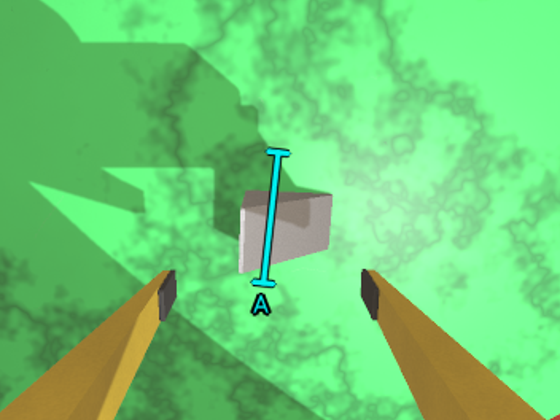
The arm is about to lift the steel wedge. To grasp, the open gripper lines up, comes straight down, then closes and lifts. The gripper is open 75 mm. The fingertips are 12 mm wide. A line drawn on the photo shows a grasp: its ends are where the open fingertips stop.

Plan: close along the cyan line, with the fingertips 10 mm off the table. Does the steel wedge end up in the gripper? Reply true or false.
true
